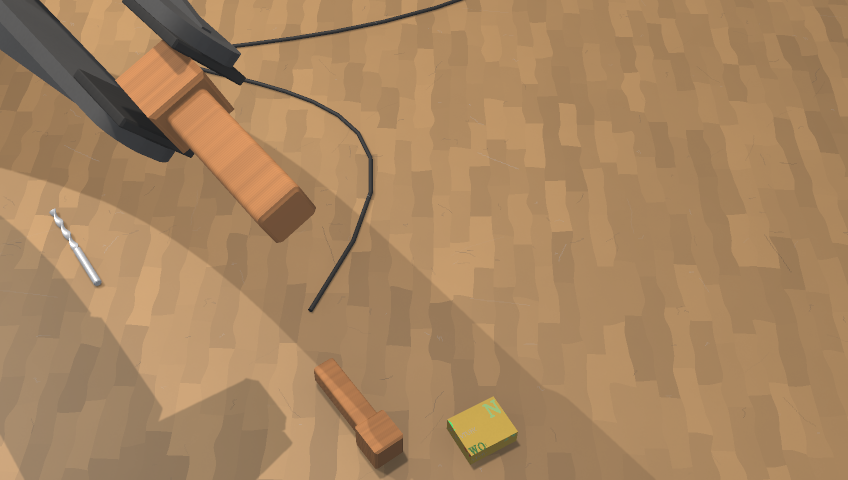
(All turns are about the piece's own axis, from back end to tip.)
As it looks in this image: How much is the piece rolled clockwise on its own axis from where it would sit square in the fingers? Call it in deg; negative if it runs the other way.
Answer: 17
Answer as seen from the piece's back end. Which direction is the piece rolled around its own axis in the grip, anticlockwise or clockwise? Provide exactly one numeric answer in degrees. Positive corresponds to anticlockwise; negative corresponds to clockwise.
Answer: 17
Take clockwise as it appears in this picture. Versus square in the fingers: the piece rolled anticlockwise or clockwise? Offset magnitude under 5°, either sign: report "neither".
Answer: clockwise
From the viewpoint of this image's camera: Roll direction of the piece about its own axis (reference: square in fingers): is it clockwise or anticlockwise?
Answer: clockwise
